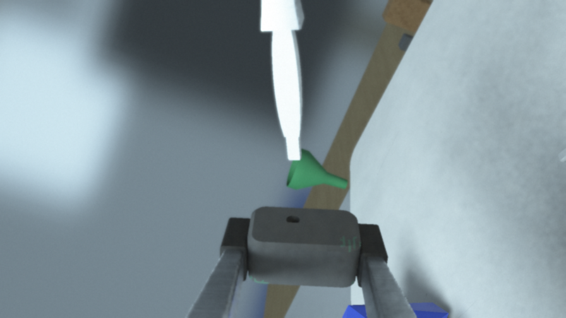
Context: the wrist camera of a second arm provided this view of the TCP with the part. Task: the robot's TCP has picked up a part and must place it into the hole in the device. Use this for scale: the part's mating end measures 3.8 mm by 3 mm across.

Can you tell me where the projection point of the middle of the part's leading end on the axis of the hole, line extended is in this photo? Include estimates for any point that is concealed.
(296, 152)
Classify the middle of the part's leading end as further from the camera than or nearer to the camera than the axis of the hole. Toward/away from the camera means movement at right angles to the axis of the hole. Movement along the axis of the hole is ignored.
nearer
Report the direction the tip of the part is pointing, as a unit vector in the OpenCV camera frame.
[0.09, 0.80, 0.59]
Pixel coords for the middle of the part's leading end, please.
(294, 157)
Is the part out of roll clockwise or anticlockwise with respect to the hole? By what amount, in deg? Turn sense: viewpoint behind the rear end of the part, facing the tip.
Can't tell exactly from this view: probably between 25.0° clockwise and 6.0° anticlockwise. I'd look again from closer, or from another side.
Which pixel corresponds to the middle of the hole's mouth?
(292, 219)
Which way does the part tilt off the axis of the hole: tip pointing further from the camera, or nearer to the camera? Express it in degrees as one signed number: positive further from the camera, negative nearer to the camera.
5.1
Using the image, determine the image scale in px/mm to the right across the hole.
3.1
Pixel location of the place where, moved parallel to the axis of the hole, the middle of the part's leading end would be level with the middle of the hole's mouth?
(291, 225)
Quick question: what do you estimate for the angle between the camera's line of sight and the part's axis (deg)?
54.2°
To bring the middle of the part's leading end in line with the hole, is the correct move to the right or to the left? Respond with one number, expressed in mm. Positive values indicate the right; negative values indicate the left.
0.3
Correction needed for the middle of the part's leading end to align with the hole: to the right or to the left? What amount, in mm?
right, 0.3 mm
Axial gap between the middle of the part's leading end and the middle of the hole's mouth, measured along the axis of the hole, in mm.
24.8 mm
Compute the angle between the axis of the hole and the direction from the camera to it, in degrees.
51.6°
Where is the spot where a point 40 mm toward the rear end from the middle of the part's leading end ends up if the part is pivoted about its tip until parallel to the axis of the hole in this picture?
(301, 16)
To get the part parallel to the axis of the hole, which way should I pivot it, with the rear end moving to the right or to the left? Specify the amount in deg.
right, 6.4°
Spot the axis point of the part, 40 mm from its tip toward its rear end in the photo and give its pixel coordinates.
(282, 21)
